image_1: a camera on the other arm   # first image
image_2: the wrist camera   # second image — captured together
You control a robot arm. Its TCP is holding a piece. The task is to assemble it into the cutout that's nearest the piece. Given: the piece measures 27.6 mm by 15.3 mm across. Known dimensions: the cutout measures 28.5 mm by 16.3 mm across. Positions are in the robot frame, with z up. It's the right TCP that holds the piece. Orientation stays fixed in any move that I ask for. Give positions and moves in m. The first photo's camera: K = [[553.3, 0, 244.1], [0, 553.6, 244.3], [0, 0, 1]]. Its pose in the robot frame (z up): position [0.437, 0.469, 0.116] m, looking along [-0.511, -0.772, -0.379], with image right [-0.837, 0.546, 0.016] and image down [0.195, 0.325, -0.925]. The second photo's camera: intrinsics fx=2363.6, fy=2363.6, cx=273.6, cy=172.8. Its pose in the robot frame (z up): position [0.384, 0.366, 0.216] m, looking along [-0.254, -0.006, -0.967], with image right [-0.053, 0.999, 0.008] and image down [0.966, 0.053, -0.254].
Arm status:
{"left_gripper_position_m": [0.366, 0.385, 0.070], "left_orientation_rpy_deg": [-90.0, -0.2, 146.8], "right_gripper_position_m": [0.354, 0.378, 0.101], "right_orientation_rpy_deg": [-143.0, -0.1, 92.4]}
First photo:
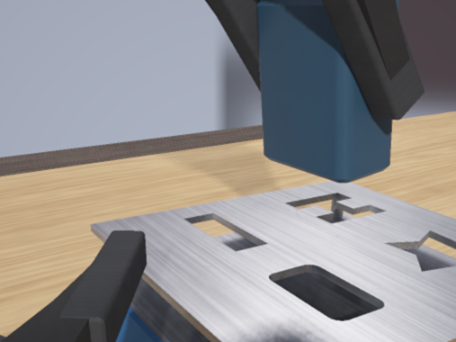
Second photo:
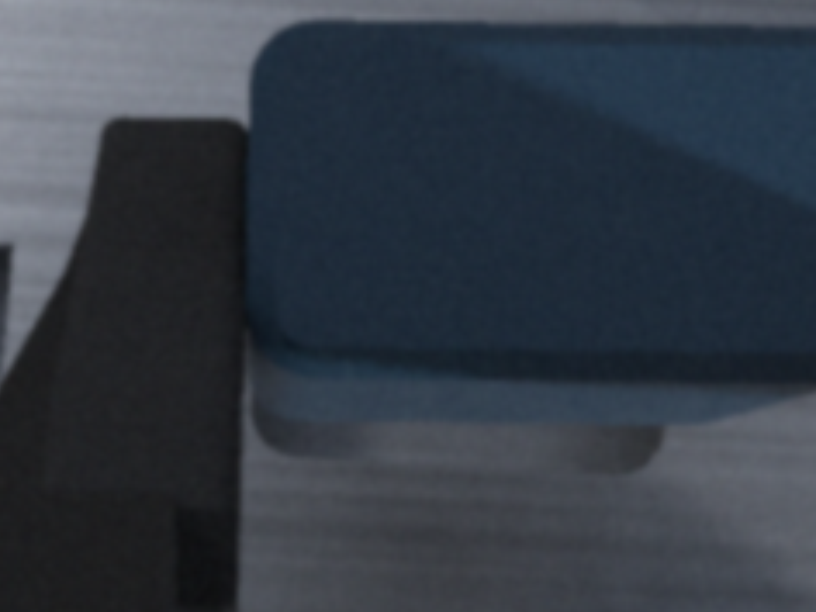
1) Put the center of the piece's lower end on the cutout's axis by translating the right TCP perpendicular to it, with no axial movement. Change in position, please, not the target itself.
[-0.002, 0.001, 0.000]
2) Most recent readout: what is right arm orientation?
[-143.0, -0.1, 92.4]
